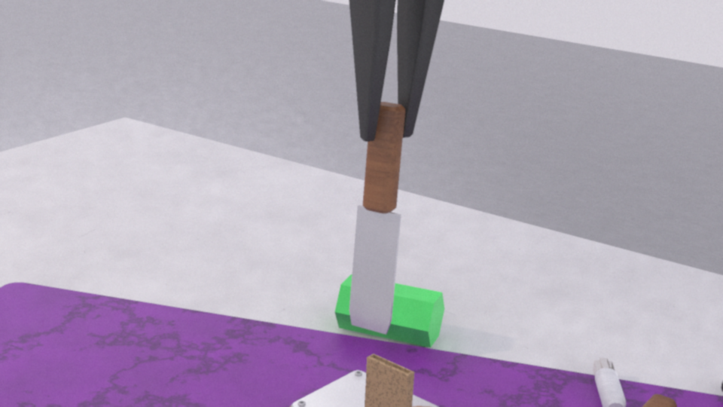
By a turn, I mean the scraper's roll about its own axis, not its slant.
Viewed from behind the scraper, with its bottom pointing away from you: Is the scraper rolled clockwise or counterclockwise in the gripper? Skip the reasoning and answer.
Counterclockwise
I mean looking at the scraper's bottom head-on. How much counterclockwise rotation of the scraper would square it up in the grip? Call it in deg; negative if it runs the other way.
+28
